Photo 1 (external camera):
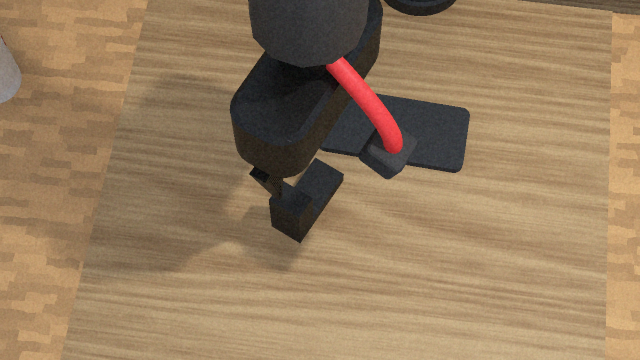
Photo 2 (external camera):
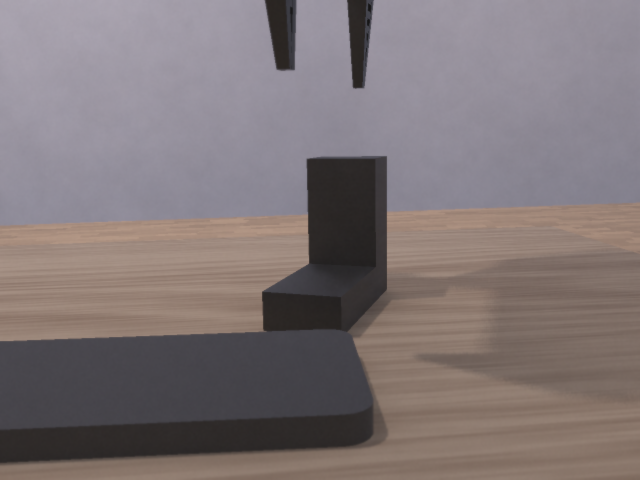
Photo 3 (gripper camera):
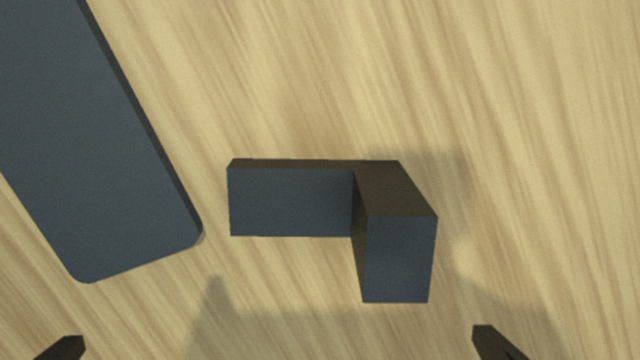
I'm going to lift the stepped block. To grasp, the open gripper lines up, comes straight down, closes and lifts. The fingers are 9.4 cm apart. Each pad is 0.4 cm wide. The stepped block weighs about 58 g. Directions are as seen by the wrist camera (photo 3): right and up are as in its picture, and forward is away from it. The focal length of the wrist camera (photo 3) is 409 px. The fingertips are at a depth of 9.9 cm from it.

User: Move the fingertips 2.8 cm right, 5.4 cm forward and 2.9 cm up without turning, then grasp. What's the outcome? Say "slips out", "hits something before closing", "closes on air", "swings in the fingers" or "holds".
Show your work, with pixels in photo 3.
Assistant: Open fingertips: [241, 206] and [492, 200]
Their height above the table: 3.2 cm
Way in: clear.
The fingers overlap it by 3.0 cm from their tips.
Width at the pads: 2.0 cm
Once gripped, the pads press on it head-on.
Weight: about 58 g
Center of mass: [346, 211], 1.6 cm horizontally from the middle of where it's gripped
The pads can hold that.
Answer: holds
